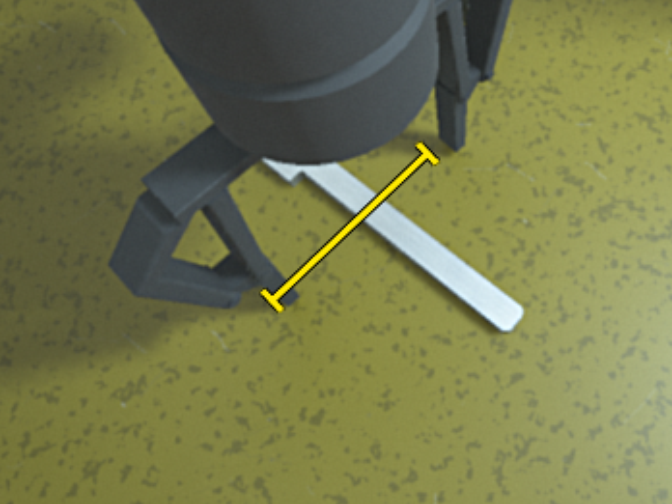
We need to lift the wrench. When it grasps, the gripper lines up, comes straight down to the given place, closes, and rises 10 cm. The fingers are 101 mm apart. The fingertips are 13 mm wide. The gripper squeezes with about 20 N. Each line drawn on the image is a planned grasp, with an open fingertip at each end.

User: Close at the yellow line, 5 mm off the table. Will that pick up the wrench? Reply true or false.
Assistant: true
